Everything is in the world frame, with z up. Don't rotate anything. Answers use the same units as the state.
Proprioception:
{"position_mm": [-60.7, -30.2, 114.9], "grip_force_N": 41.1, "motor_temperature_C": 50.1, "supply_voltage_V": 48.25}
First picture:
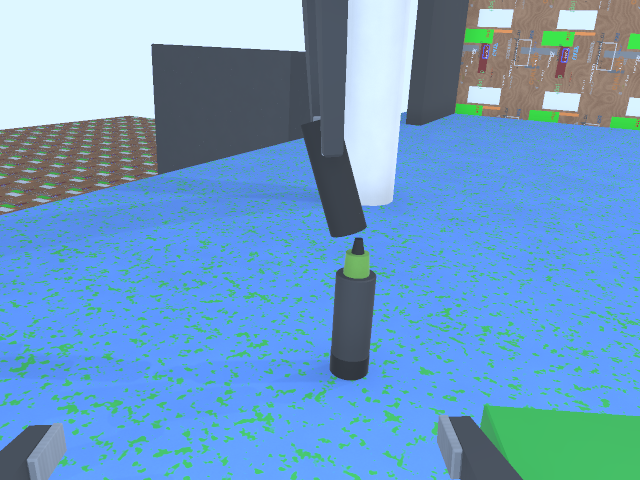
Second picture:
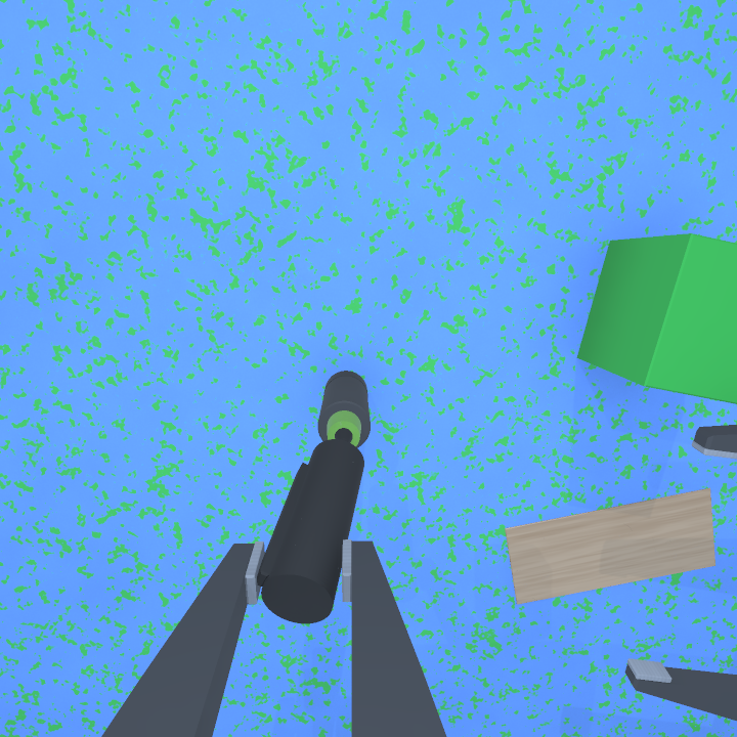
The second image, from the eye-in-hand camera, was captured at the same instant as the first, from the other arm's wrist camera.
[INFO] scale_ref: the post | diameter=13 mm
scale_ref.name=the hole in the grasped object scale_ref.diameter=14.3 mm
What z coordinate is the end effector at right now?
114.9

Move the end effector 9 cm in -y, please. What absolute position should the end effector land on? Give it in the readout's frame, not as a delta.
[-60.7, -120.2, 114.9]
